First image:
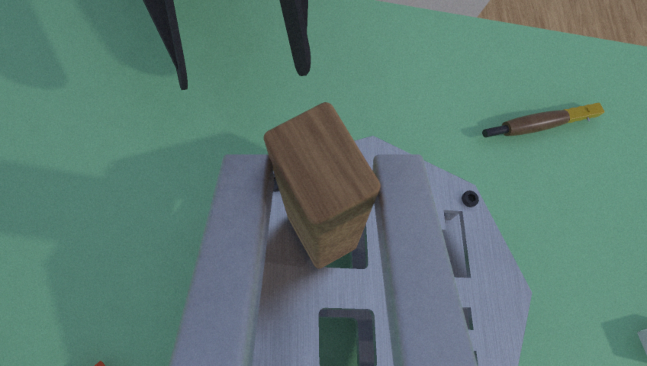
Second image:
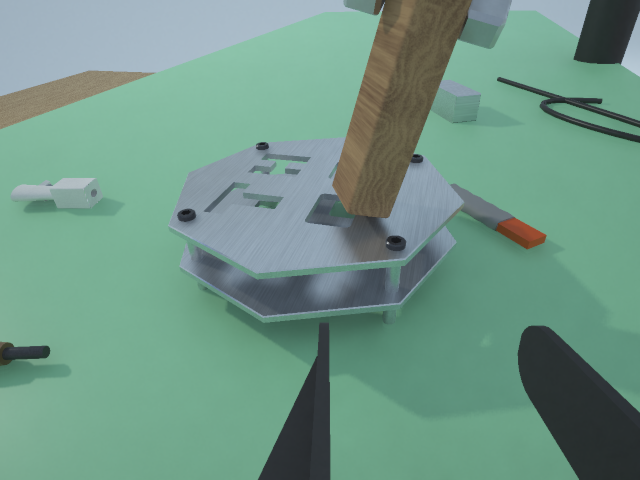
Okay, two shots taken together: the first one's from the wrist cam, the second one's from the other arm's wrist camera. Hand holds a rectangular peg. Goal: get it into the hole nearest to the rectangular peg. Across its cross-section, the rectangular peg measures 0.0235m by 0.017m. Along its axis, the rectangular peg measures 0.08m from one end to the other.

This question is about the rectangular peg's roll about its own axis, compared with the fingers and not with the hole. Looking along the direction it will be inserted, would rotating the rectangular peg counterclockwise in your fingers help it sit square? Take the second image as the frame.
No
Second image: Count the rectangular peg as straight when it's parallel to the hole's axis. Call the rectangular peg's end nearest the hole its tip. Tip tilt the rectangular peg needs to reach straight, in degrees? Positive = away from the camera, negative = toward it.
+4°
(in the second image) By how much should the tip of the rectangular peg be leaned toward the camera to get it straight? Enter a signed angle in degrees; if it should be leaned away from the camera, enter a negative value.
-4°
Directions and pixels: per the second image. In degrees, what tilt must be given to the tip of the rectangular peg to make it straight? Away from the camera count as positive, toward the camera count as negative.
+4°
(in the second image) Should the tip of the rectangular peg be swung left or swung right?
It should be swung right.
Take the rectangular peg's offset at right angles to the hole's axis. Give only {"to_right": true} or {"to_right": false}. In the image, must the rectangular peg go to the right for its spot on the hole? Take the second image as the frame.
{"to_right": false}
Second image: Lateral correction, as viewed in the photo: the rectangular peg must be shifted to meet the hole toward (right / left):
Left
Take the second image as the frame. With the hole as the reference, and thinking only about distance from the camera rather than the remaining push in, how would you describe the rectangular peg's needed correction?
Further from the camera
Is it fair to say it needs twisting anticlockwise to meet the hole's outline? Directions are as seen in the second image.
No
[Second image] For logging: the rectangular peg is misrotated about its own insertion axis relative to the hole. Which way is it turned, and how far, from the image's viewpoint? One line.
counterclockwise 29 degrees
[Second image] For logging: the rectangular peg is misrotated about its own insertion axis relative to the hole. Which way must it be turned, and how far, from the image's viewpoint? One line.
clockwise 29 degrees
